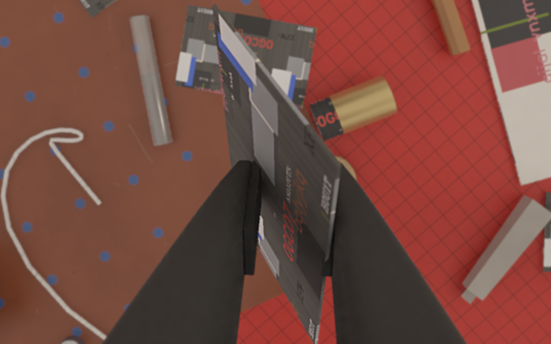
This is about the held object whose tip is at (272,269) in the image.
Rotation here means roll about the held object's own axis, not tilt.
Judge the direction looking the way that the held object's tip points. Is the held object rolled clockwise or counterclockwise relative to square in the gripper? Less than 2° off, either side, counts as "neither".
counterclockwise
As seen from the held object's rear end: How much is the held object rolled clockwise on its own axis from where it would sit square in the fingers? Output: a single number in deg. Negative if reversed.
-30
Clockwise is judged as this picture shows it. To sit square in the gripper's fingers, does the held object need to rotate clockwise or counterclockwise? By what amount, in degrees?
clockwise, 30°
